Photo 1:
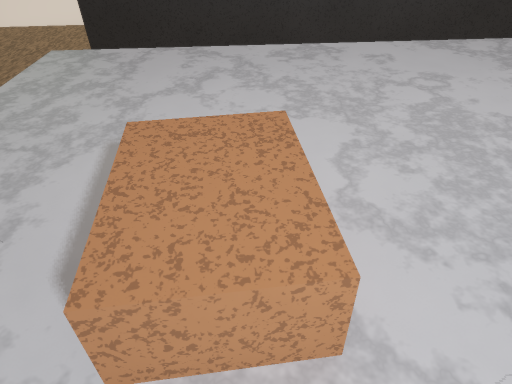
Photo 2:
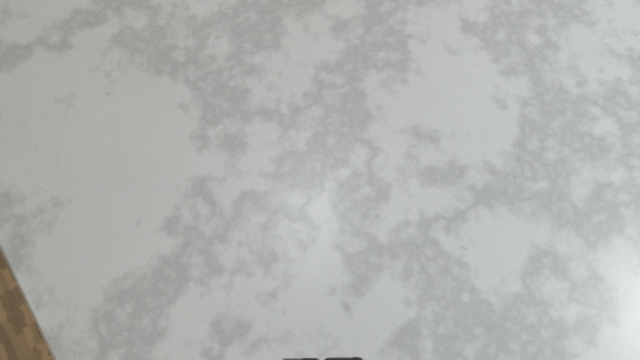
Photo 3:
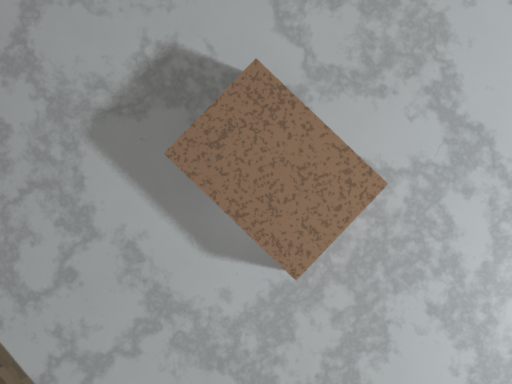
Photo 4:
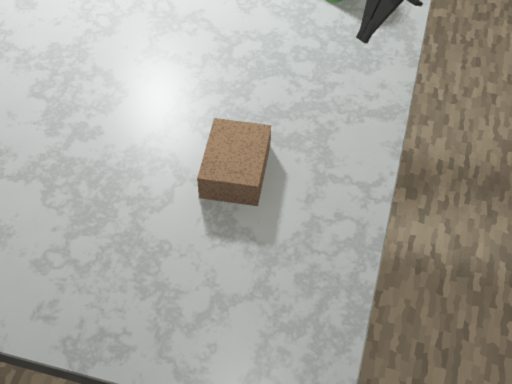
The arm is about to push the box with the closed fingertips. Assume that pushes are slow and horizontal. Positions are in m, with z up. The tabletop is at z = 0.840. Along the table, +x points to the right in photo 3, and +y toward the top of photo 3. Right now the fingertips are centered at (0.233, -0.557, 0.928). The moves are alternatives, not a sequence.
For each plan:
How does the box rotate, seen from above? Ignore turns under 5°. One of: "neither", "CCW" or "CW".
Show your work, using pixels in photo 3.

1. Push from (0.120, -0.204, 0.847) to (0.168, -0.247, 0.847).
Center of mass: (274, 171)
Path: (189, 62) to (254, 121)
Looking along the push, its line passes 0.019 m left of the center of mass.
Pushing on the left turns it clockwise.
Answer: CW

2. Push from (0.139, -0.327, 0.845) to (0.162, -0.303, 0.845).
Center of mass: (274, 171)
Path: (214, 230) to (245, 198)
Looking along the push, its line passes 0.002 m left of the center of mass.
That leaves almost no lever to turn it.
Answer: neither

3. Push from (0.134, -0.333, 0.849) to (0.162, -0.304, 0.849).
Center of mass: (274, 171)
Path: (207, 239) to (246, 199)
Looking along the push, its line passes 0.001 m left of the center of mass.
That leaves almost no lever to turn it.
Answer: neither
